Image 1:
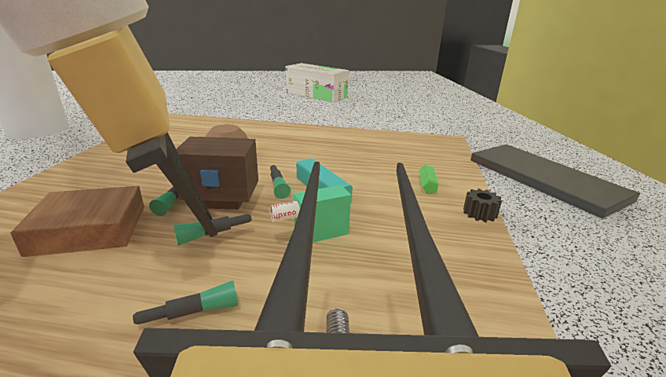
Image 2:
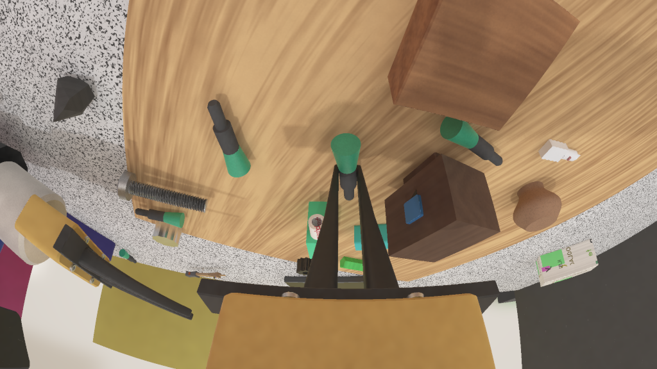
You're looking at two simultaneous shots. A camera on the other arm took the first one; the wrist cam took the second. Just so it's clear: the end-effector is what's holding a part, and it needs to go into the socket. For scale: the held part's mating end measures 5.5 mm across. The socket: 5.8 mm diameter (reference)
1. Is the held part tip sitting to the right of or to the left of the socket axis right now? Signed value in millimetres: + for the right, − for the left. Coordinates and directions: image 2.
+18
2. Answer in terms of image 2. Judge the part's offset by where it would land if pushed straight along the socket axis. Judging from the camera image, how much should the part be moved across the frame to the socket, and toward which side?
18 mm toward the left
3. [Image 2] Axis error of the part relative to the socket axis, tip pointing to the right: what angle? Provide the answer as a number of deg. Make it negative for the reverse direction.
+5
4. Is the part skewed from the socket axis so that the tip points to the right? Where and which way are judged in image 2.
Yes
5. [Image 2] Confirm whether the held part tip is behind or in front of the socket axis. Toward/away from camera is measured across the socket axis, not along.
Behind
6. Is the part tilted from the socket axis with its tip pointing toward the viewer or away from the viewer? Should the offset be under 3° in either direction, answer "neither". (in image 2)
neither
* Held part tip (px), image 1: (250, 217)
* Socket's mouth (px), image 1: (271, 213)
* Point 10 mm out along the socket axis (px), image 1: (254, 217)
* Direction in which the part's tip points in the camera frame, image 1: [0.88, -0.20, 0.43]
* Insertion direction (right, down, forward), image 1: [0.92, -0.16, 0.36]
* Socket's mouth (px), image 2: (316, 221)
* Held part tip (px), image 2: (349, 197)
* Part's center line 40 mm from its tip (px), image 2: (346, 150)
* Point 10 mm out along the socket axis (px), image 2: (315, 213)
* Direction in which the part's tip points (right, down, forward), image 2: [0.09, 0.54, 0.83]
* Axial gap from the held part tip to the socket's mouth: 9 mm
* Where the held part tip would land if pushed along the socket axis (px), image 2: (348, 205)
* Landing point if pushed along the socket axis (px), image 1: (265, 214)
